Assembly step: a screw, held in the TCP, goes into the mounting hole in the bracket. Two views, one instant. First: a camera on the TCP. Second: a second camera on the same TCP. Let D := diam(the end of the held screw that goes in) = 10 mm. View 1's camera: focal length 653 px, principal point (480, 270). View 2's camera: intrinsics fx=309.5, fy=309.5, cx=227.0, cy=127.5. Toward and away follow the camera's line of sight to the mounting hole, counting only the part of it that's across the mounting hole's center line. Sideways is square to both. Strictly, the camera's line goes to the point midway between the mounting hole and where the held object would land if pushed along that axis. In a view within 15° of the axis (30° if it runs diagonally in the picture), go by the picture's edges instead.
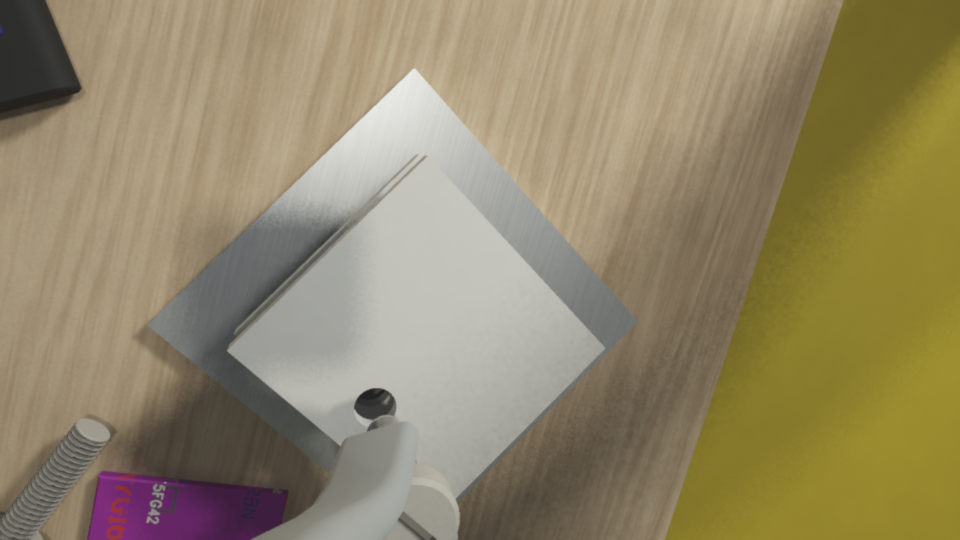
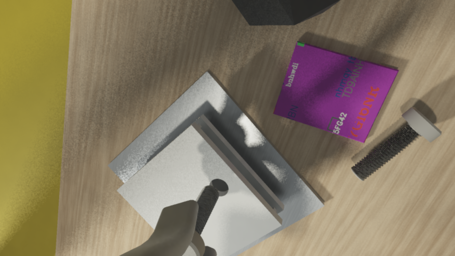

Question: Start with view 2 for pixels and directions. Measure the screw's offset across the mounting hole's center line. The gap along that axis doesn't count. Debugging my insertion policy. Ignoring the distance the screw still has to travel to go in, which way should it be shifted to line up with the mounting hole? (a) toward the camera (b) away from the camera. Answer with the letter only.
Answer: b
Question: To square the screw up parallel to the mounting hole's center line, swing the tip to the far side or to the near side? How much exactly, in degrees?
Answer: 2° to the far side
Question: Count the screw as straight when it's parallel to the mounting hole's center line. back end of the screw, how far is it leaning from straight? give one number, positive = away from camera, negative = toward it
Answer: +2°
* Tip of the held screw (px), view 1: (385, 432)
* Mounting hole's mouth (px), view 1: (375, 407)
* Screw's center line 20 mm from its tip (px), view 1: (395, 467)
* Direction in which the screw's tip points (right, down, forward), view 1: [-0.25, -0.16, 0.96]
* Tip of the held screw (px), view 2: (210, 192)
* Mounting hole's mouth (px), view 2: (218, 187)
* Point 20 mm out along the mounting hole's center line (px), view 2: (208, 207)
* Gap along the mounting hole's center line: 10.3 mm
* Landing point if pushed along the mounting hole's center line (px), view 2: (216, 183)
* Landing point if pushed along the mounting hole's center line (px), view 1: (381, 416)
